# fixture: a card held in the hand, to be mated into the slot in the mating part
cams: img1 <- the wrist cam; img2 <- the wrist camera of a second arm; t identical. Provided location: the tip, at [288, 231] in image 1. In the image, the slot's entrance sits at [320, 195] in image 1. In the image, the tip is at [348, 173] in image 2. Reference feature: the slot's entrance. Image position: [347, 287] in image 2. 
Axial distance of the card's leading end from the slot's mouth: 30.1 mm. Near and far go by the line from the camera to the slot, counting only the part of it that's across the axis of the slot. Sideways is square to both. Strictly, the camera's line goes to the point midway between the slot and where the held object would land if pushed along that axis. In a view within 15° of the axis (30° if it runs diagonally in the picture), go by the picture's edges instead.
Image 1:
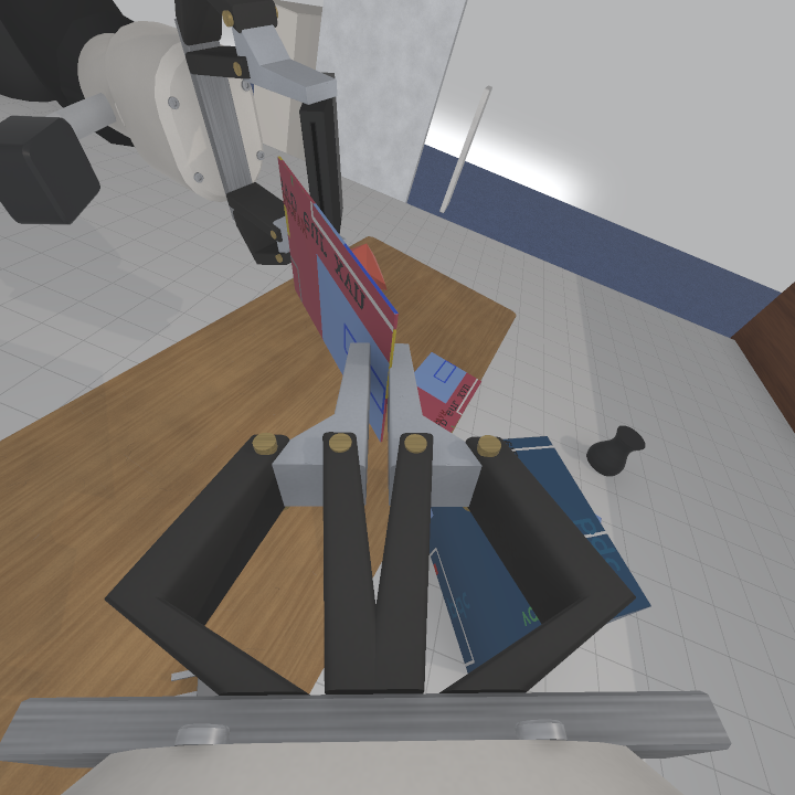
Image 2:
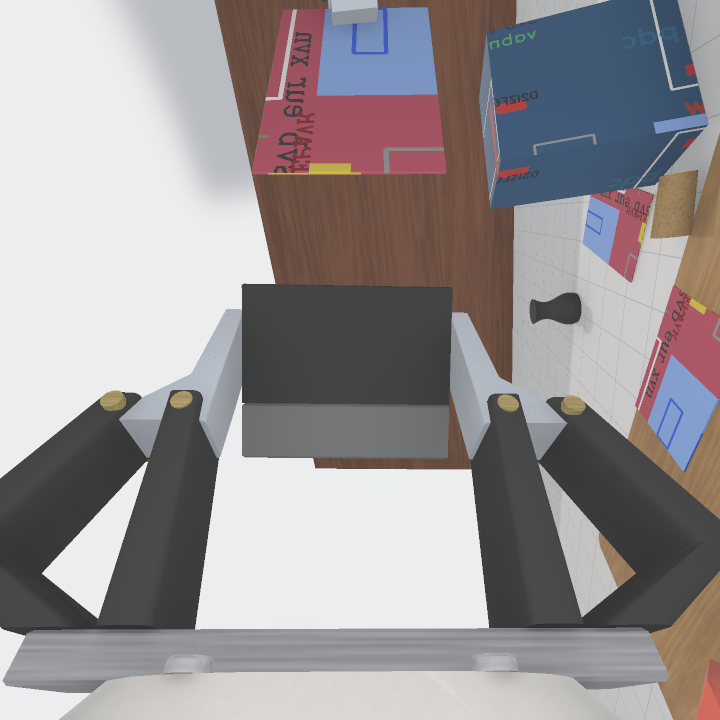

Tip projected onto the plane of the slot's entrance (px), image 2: [346, 282]

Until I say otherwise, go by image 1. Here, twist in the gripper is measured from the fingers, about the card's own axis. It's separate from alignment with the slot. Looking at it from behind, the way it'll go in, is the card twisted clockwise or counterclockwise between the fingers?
clockwise

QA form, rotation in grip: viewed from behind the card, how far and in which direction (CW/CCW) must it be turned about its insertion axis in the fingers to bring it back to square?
3° CCW
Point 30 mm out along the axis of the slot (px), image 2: [349, 187]

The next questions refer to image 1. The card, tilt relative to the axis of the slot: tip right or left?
Left

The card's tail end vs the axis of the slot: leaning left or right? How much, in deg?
25 deg right
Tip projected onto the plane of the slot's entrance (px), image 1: [298, 194]
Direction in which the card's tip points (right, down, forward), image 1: [-0.45, -0.72, 0.52]
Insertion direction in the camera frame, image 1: [-0.01, -0.79, 0.62]
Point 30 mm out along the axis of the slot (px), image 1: [312, 232]

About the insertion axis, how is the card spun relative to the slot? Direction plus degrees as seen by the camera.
CW 3°
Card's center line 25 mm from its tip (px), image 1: [310, 267]
